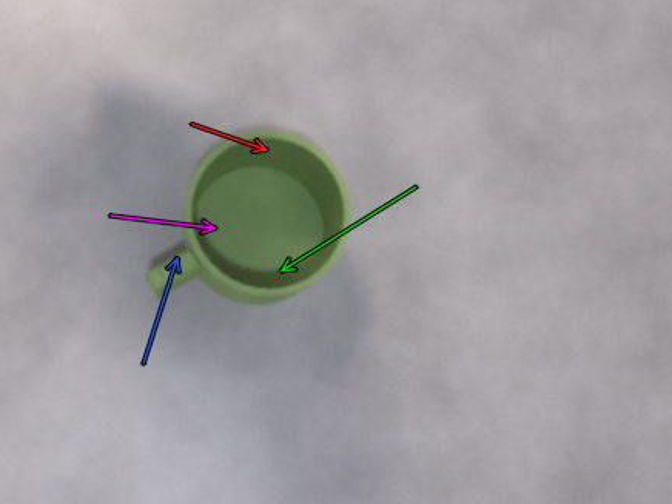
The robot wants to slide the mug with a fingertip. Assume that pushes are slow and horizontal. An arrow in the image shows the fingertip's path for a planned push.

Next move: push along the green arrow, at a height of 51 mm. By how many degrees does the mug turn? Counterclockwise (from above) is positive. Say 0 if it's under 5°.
-35
